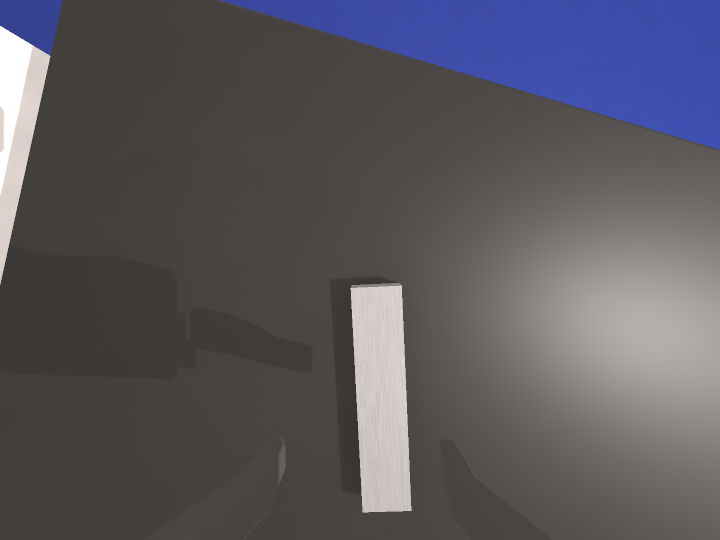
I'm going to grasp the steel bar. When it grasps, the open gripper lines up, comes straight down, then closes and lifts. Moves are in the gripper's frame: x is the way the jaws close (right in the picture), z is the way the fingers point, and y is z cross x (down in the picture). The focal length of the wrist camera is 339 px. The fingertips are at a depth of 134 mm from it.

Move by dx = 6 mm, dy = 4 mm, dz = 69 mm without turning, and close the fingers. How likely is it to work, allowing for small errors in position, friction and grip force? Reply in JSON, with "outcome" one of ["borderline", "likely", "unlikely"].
{"outcome": "likely"}

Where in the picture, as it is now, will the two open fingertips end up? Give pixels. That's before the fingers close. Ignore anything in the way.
[323, 389] and [425, 393]
